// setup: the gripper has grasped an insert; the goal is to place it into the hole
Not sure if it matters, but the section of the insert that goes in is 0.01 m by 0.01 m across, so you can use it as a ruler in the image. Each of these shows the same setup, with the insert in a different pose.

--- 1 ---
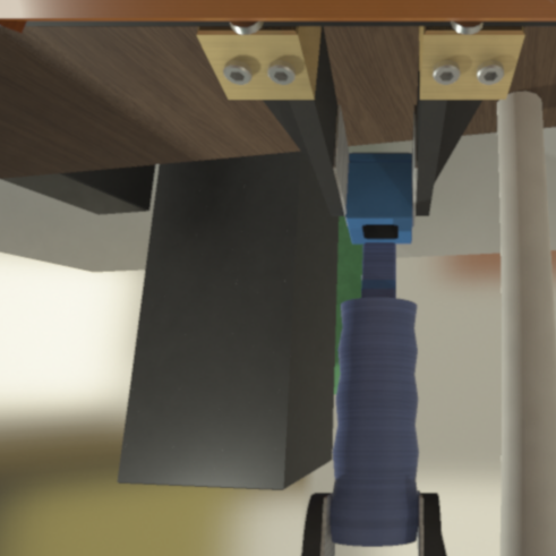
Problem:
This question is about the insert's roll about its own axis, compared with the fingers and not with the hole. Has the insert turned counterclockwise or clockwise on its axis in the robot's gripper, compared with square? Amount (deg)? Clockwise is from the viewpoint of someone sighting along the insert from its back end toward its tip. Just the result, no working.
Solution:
0°
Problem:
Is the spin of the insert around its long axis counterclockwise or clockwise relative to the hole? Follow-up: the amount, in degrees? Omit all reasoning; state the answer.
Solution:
0°
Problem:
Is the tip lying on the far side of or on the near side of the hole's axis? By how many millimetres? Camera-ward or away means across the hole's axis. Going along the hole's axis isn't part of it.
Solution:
0.0 mm
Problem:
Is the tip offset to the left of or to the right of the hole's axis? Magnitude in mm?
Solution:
0.0 mm
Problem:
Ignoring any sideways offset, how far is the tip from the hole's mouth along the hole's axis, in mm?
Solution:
5.6 mm

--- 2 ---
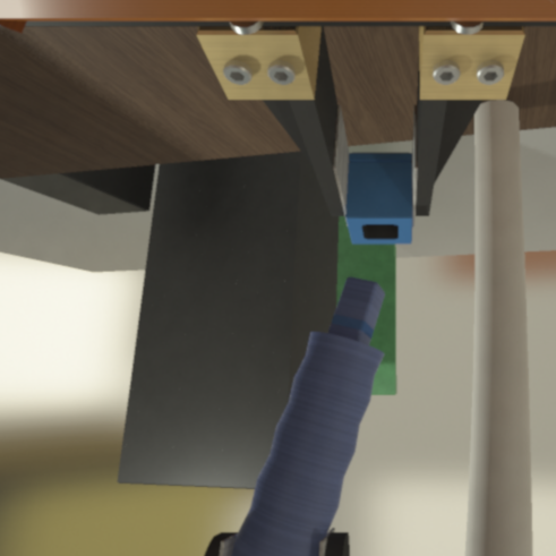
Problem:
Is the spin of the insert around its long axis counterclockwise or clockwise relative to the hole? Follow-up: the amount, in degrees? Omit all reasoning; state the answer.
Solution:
counterclockwise, 13°
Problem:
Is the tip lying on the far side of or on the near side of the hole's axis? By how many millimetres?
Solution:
far side, 0.9 mm
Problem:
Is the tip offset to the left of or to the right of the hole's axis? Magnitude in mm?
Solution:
left, 3.9 mm
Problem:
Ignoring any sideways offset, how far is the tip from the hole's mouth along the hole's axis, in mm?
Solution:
17.3 mm

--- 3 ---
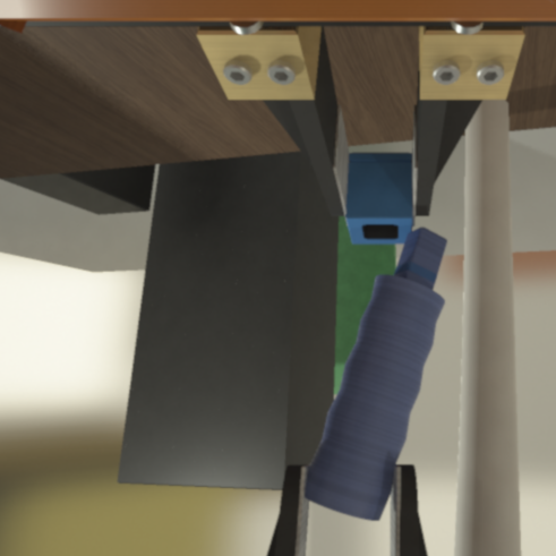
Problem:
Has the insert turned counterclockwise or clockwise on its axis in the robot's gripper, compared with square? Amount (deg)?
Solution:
clockwise, 23°
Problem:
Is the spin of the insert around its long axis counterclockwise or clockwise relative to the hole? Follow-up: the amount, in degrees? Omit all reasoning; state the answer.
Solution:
clockwise, 29°
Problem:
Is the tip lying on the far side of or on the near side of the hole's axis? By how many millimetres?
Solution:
near side, 1.0 mm
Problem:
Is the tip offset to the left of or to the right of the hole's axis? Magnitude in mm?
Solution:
right, 14.8 mm
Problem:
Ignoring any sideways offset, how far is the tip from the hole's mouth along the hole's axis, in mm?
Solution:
2.0 mm

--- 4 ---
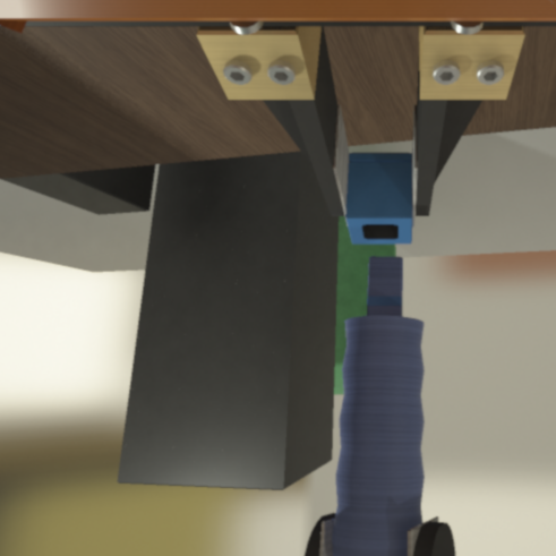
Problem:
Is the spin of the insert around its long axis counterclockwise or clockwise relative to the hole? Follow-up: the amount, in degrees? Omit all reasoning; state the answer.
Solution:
clockwise, 1°
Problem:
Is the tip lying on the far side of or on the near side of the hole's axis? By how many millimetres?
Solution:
near side, 3.2 mm
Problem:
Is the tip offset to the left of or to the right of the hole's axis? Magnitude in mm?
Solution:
right, 2.0 mm
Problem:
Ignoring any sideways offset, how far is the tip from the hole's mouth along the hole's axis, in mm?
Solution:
11.2 mm

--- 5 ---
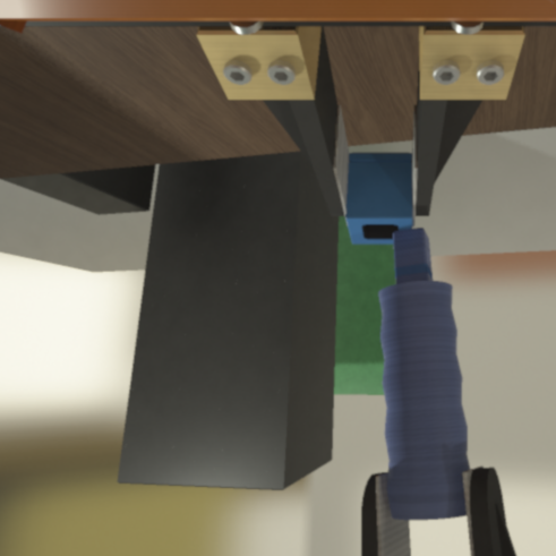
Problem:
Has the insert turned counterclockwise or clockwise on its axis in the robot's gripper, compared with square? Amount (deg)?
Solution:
clockwise, 7°
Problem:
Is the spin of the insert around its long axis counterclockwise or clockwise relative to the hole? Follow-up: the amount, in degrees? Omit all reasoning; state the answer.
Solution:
counterclockwise, 14°
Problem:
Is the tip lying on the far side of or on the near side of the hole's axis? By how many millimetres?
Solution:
far side, 1.0 mm
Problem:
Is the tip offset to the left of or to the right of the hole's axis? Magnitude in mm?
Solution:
right, 9.7 mm
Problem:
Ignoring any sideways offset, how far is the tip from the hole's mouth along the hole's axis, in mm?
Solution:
0.5 mm

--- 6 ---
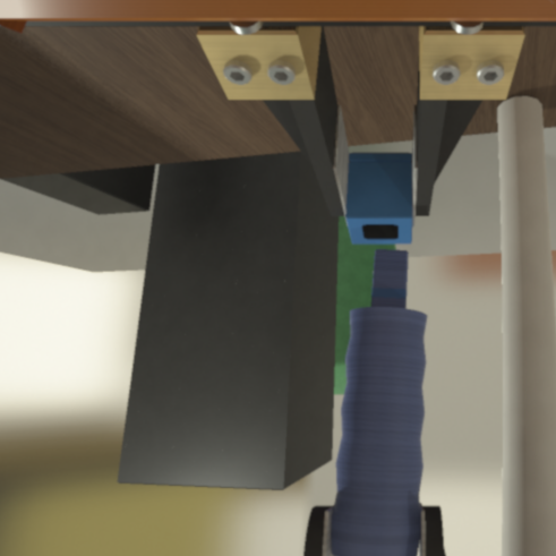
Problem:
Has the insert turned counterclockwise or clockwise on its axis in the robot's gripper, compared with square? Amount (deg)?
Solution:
0°
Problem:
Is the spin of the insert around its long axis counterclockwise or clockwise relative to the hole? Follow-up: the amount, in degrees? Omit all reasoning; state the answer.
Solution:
0°
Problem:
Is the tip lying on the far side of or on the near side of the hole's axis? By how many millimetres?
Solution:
near side, 2.1 mm
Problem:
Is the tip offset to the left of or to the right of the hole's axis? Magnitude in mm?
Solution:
right, 3.7 mm
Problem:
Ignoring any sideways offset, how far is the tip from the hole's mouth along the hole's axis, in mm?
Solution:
8.6 mm

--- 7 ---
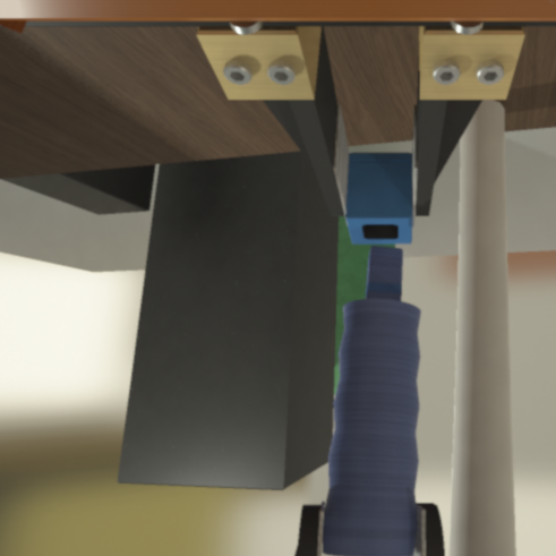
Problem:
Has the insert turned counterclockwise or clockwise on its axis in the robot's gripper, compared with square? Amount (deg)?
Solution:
0°
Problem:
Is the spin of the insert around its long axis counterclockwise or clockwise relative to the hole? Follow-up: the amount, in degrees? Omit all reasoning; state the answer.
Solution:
clockwise, 8°
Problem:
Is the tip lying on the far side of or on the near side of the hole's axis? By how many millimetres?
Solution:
near side, 0.4 mm
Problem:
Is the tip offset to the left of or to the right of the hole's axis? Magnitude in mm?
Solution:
right, 1.7 mm
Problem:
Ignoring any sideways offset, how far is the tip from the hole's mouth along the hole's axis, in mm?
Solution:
7.6 mm

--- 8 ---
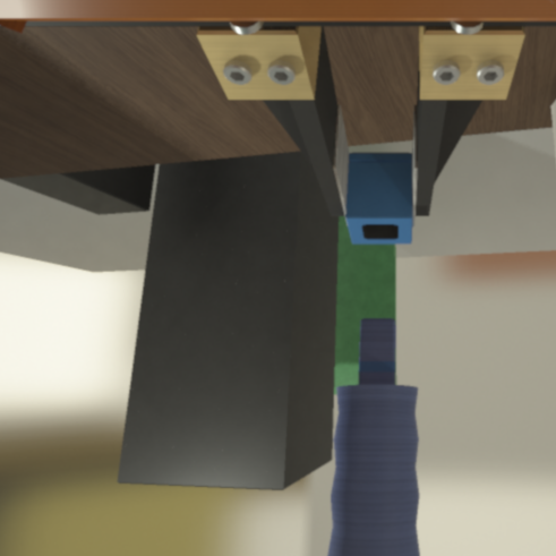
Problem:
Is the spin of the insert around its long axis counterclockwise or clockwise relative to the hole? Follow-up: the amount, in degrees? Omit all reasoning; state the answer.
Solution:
0°
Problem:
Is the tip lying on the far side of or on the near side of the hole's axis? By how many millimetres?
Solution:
far side, 0.5 mm
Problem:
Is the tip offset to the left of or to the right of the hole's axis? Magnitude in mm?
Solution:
0.0 mm
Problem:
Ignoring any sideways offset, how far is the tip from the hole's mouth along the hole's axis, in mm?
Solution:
28.8 mm
